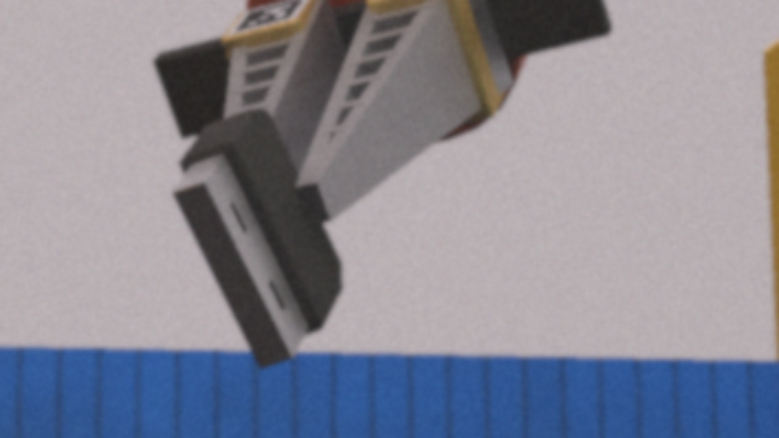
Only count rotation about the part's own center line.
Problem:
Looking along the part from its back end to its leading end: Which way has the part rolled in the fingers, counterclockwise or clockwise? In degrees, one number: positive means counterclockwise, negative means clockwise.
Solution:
-6
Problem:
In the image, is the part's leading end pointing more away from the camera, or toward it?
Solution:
Toward
